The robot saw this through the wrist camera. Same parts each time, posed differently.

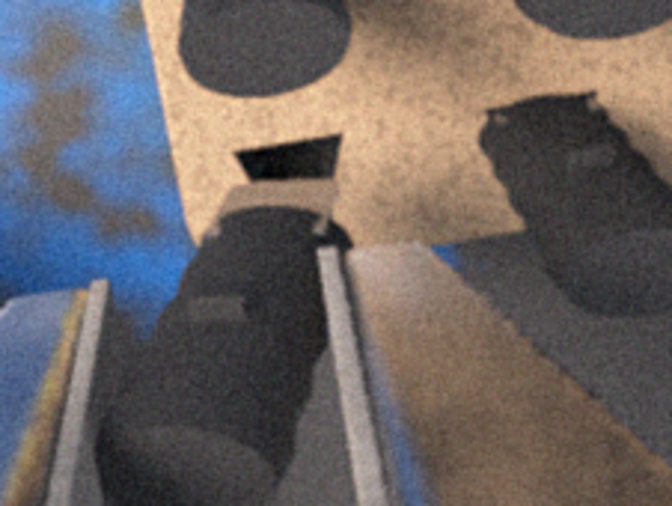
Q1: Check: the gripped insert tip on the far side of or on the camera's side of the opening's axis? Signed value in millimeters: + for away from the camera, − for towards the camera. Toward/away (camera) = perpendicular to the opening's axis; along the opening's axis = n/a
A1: -2.9
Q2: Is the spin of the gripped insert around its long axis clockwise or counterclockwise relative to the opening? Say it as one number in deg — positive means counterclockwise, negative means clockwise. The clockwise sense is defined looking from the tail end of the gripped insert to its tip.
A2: -1
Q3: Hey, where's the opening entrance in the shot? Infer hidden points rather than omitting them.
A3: [292, 173]
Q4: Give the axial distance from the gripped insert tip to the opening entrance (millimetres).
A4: 13.2 mm

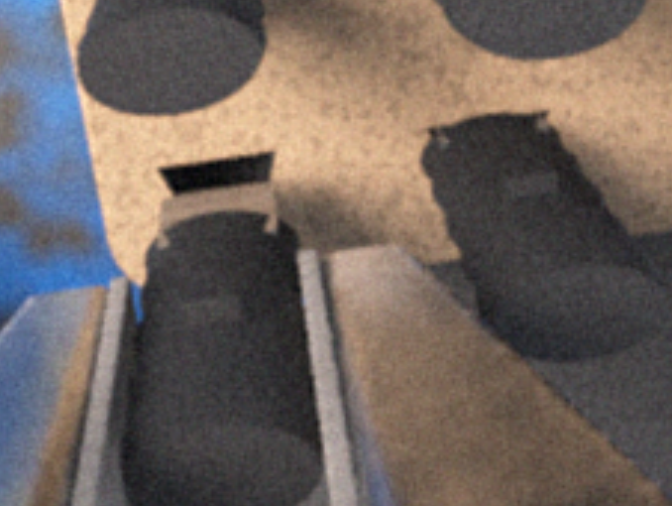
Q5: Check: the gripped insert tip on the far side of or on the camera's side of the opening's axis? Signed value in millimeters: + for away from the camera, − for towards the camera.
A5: 0.0
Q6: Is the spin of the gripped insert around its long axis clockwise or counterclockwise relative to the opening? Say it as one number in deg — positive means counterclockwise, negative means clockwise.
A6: 0
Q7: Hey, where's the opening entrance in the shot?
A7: [221, 192]
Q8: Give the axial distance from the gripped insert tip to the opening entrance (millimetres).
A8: 3.8 mm

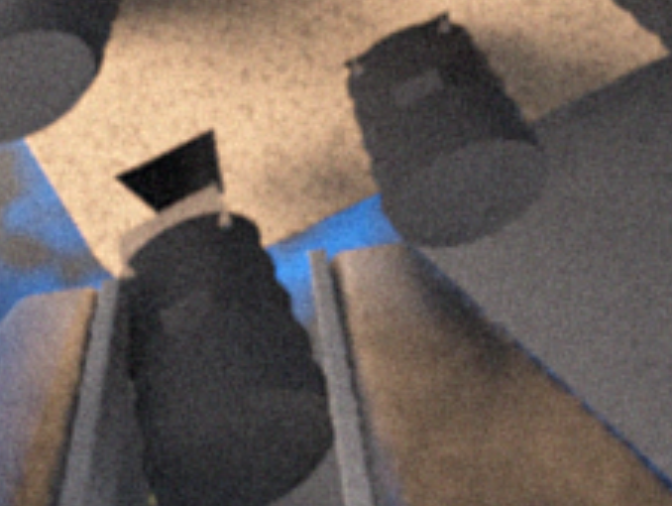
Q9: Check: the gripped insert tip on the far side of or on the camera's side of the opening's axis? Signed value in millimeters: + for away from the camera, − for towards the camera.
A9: 0.1
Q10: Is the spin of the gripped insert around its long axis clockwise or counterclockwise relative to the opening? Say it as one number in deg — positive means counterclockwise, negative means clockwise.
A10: -1
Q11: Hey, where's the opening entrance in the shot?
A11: [179, 180]
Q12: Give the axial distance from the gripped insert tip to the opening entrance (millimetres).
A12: 11.1 mm

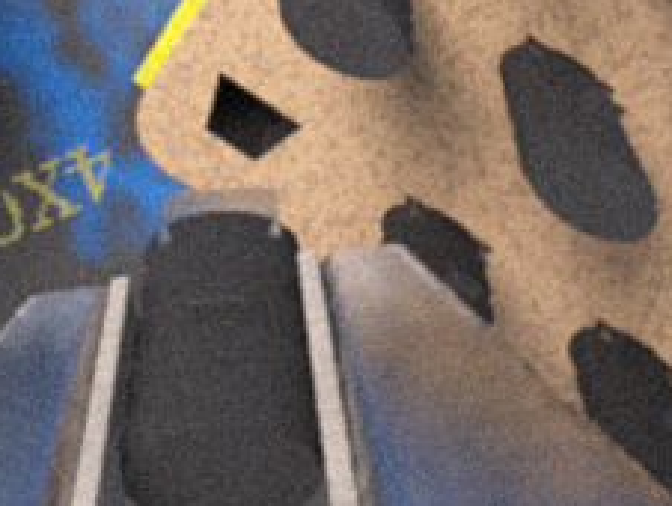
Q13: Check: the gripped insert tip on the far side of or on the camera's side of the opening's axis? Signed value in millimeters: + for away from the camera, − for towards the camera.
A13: -2.0
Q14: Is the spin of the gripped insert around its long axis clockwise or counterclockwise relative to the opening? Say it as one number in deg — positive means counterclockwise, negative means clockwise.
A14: 36
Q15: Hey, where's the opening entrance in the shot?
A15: [245, 122]
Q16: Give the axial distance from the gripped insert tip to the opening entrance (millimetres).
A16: 30.4 mm

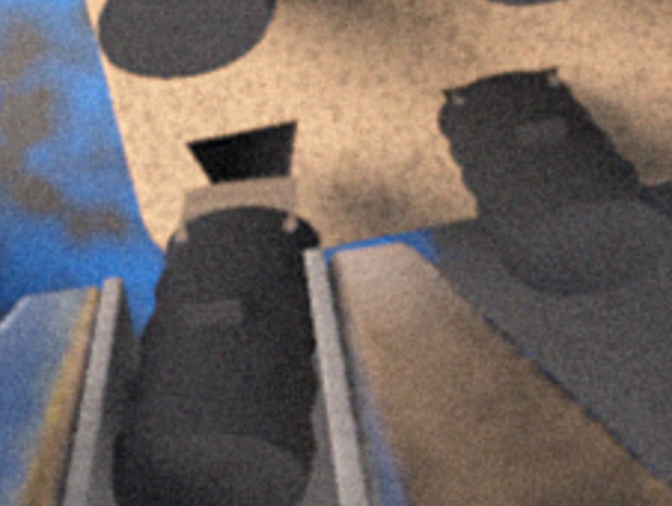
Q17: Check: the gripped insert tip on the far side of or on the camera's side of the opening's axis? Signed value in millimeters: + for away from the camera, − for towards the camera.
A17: 0.1
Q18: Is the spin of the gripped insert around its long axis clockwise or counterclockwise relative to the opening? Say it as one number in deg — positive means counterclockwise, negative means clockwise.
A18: -4
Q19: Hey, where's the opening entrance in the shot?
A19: [248, 163]
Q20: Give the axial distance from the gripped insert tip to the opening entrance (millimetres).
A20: 9.4 mm

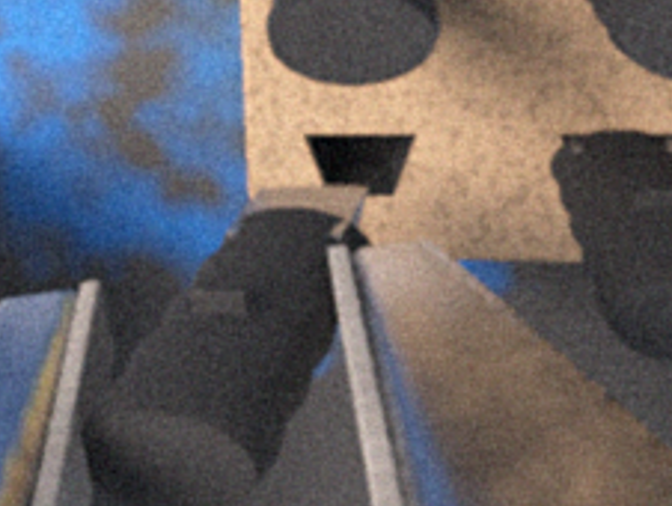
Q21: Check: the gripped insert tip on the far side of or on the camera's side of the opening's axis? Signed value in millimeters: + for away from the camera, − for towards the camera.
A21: -2.3
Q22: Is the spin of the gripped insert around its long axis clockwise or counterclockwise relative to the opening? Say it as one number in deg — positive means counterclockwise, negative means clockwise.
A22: 6
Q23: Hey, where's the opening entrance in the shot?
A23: [360, 165]
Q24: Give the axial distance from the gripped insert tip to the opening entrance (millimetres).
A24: 15.8 mm

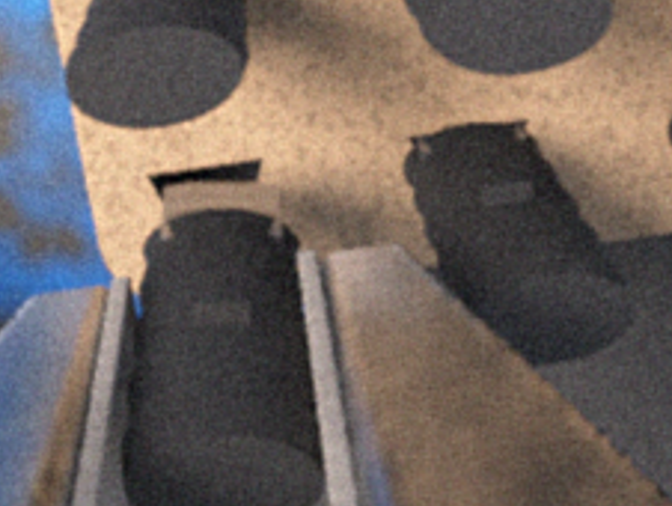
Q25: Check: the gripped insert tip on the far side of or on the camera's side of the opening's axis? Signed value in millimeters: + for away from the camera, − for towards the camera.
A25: -2.9
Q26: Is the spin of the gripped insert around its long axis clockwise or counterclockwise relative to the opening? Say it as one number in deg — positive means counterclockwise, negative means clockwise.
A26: -8
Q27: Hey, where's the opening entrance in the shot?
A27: [209, 199]
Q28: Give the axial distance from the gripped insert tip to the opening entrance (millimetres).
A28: 6.9 mm

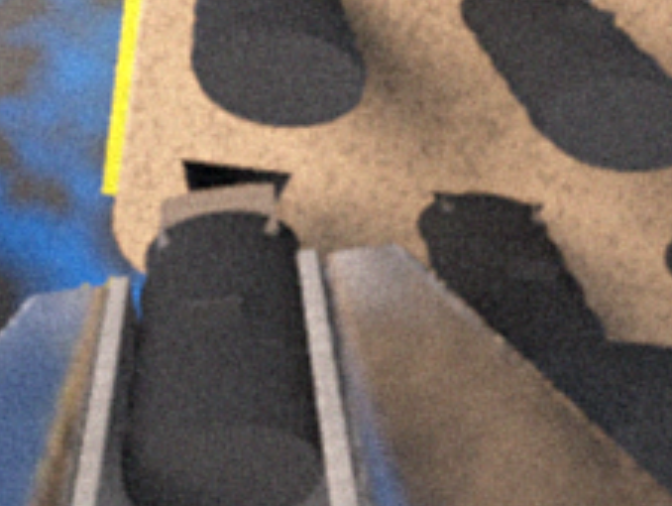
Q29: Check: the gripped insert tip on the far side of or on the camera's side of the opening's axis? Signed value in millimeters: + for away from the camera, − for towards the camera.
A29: -3.8
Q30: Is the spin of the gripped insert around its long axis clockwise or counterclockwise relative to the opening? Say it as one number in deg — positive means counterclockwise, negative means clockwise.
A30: 16
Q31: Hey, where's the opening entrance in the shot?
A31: [232, 196]
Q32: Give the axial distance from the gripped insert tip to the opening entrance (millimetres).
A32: 11.0 mm
